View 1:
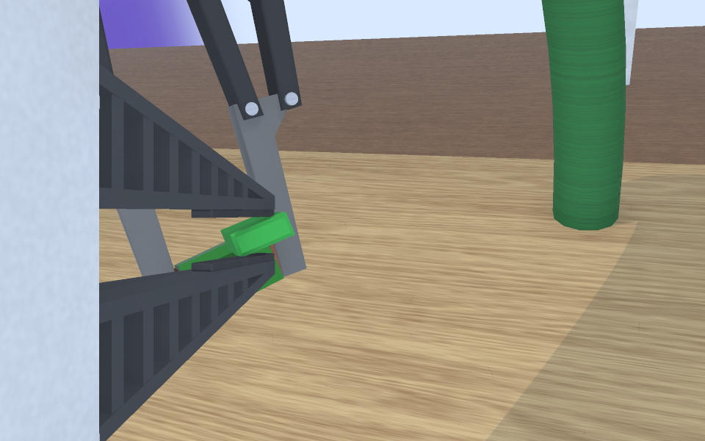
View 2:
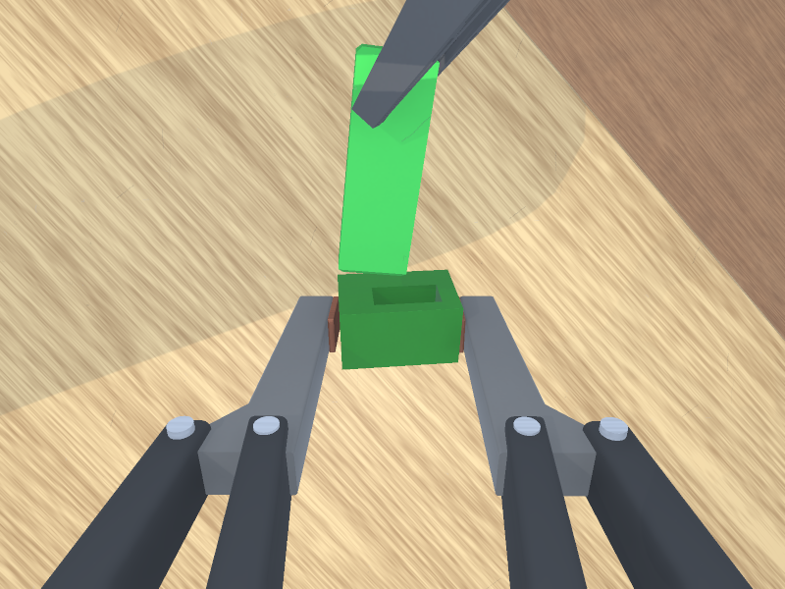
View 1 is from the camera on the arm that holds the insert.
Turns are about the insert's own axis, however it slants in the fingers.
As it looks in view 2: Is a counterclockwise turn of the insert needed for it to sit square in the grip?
no
